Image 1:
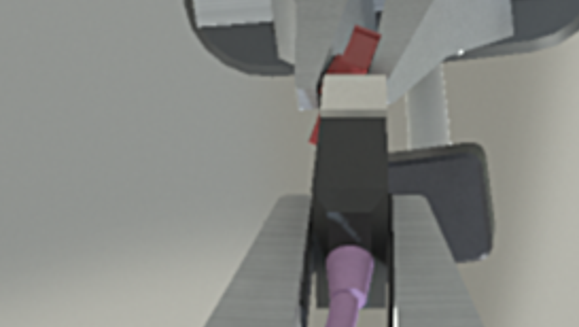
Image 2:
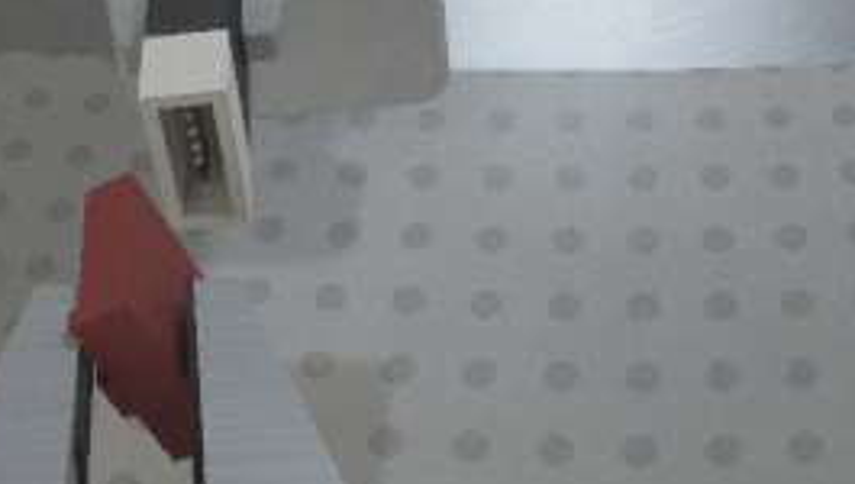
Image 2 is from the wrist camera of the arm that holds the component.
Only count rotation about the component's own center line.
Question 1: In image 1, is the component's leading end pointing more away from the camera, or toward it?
Toward
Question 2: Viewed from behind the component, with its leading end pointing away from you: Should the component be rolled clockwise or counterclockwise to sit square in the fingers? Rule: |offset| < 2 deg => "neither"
Clockwise
